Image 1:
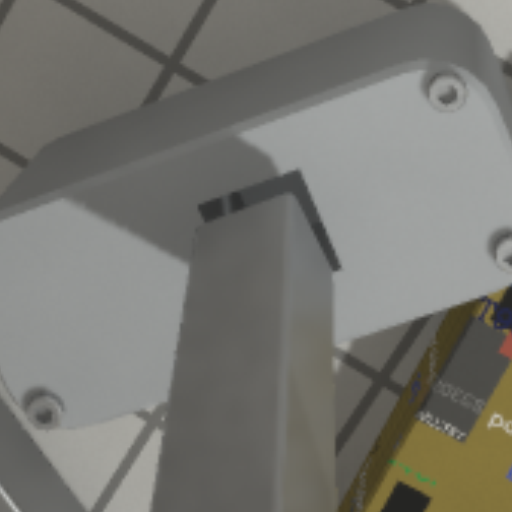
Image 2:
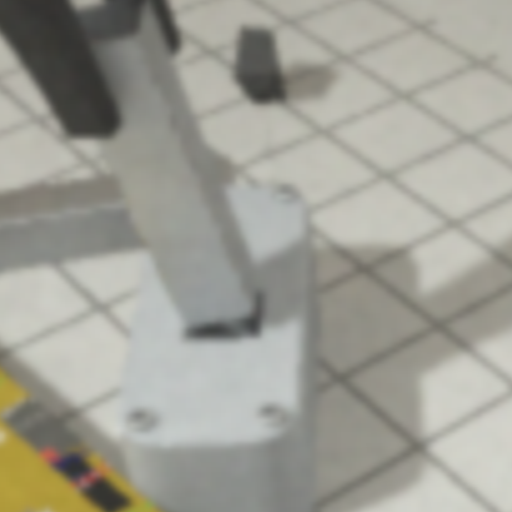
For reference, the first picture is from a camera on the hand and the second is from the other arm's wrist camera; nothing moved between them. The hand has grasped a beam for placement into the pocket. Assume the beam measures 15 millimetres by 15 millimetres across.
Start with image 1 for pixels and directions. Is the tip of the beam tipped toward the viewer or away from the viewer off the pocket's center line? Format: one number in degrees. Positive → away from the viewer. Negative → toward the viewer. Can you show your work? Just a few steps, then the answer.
Tip at (264, 252)
30 mm back along its center line: (253, 409)
If it were straight, that would be at (226, 370)
The difference has a component of 30.7 px away from the viewer
At about 7.87 px/mm, that's 30.7 / 7.87 = 3.9 mm
Its back end leans asin(3.9 / 30) = 7° that way, so its tip points toward the viewer
Final answer: -7
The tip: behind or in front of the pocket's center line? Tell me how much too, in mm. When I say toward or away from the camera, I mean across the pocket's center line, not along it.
0.0 mm
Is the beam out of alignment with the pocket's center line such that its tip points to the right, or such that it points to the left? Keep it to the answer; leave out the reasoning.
left
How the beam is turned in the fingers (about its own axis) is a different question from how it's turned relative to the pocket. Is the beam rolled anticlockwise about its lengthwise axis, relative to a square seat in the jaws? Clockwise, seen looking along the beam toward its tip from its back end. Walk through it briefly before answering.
Across its tip, its midline runs from (215, 270) to (314, 234)
Square in the fingers, that would run from (210, 253) to (318, 250)
So it's rolled about 22° anticlockwise
Final answer: yes
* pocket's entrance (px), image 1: (269, 237)
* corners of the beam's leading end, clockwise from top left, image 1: (192, 227), (292, 190), (335, 276), (237, 311)
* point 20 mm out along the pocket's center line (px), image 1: (246, 306)
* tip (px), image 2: (220, 297)
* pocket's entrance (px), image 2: (223, 314)
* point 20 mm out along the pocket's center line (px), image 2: (211, 237)
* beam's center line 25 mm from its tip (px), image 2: (179, 202)
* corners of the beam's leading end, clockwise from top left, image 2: (188, 280), (257, 267), (254, 314), (182, 328)
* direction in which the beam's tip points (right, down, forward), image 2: [0.20, 0.68, 0.71]
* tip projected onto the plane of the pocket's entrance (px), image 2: (223, 314)
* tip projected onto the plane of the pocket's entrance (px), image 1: (269, 237)
